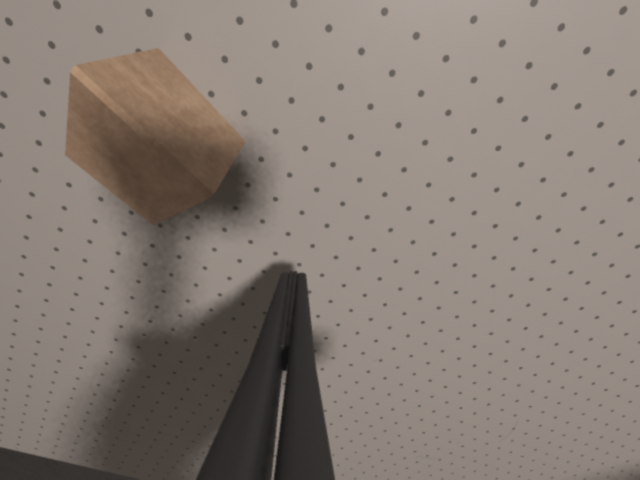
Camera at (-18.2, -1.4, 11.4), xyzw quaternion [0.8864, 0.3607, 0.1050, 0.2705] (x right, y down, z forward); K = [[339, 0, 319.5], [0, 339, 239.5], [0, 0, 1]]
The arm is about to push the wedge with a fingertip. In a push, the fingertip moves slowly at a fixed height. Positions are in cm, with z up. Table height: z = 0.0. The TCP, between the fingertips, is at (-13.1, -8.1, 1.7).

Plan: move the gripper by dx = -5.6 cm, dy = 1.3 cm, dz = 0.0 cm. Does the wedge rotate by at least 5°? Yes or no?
Yes
